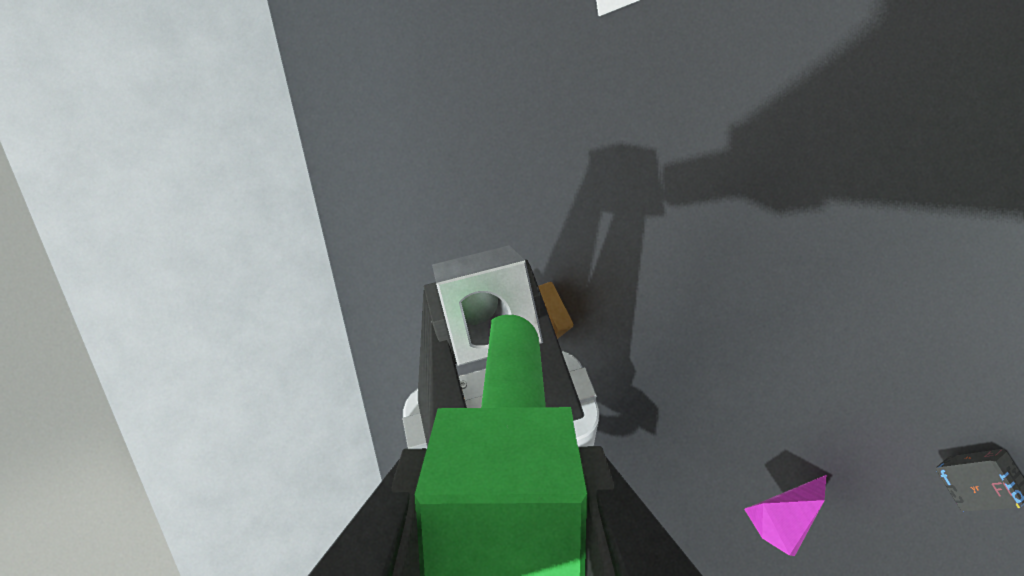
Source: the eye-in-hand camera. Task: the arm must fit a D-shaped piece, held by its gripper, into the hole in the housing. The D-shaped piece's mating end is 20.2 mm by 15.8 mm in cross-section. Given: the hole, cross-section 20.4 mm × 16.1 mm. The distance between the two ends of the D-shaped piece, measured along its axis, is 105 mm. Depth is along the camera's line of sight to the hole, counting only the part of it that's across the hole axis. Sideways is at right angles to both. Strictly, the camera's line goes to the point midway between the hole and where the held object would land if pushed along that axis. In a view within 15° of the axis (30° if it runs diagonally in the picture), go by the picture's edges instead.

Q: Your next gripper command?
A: Swing the D-shaped piece's tail end 11 degrees right, pivoting on its tip. Twist it 11 degrees counterclockwise, as seen from its tail end. Shift the D-shaped piece 5.1 mm left and 4.9 mm toward the camera. Then slide it straight in.
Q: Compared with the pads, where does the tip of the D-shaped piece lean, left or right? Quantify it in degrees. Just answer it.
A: Right, 2 degrees
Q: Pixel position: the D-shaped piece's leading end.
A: [509, 342]
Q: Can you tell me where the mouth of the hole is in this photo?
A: [482, 320]
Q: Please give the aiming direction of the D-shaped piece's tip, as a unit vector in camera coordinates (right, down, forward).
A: [0.01, -0.28, 0.96]
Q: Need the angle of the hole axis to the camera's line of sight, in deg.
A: 18 degrees
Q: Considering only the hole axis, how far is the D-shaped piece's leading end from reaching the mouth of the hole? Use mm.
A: 20.7 mm
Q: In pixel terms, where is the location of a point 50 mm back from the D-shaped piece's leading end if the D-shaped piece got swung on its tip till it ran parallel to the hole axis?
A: [541, 403]
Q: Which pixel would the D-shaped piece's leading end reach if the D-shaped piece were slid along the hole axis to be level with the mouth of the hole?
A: [500, 325]
